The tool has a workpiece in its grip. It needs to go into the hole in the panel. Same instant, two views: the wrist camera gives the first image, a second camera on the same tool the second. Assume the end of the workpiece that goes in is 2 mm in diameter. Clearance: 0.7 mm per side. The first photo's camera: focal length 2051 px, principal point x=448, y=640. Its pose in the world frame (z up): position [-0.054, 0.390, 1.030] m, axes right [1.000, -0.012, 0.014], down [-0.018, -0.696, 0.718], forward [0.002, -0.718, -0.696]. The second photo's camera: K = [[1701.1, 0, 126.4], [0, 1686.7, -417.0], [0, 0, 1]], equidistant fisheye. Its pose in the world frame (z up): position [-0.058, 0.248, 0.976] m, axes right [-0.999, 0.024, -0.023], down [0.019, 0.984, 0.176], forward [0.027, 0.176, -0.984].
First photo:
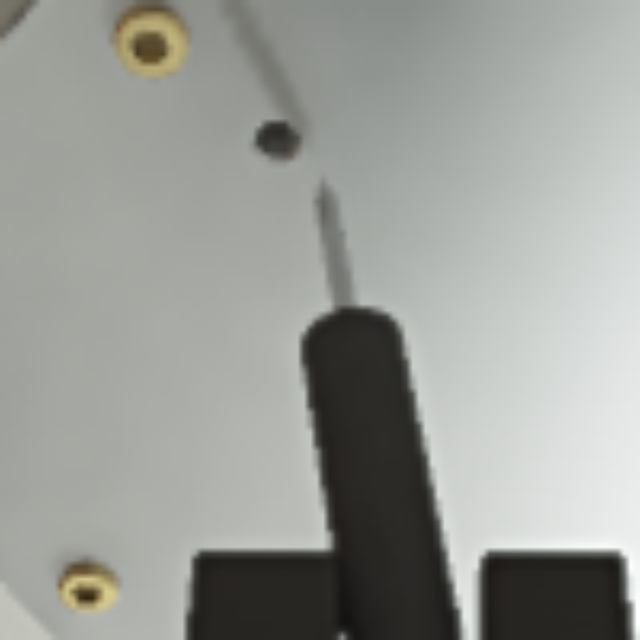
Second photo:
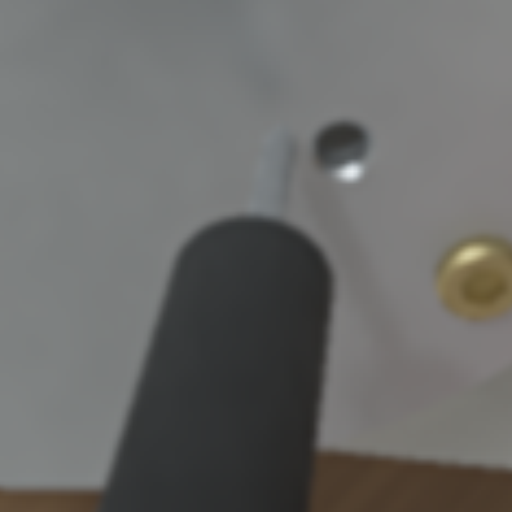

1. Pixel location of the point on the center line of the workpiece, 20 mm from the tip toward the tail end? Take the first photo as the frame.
x=352, y=346
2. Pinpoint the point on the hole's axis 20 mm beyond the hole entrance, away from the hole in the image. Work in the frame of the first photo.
x=263, y=290
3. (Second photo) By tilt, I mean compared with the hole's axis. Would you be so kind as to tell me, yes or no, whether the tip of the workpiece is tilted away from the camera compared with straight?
Yes
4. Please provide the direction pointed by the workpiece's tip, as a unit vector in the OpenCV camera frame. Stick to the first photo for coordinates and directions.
[-0.15, -0.77, 0.62]
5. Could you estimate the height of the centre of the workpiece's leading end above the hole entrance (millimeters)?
1
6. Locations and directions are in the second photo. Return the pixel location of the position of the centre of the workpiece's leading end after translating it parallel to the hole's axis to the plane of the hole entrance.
x=282, y=114
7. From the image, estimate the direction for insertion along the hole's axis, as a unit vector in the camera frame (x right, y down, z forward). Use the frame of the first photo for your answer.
[-0.01, -0.72, 0.70]
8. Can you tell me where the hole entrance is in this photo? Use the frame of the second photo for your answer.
x=342, y=149
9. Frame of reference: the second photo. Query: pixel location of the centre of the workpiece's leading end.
x=284, y=125
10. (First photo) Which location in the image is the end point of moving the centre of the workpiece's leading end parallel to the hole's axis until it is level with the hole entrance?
x=322, y=168
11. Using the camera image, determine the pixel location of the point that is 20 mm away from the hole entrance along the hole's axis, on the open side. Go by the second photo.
x=379, y=340
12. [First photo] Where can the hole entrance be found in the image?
x=275, y=142
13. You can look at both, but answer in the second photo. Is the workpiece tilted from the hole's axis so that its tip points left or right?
right
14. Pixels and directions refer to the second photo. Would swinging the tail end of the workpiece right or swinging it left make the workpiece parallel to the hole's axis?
right
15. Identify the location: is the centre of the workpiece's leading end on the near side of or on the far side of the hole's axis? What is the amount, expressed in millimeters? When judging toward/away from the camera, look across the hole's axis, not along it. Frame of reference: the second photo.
3 mm to the near side
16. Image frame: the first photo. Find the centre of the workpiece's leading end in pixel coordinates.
x=322, y=178
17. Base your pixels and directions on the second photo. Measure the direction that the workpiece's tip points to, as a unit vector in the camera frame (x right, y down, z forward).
[0.16, -0.09, 0.98]
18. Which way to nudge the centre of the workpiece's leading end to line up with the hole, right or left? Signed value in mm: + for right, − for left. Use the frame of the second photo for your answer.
3
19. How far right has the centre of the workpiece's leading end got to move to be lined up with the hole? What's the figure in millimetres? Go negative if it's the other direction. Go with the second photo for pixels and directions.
3
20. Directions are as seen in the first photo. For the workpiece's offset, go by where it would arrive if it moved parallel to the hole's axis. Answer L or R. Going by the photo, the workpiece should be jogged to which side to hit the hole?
L
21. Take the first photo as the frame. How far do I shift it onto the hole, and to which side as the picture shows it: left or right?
4 mm to the left
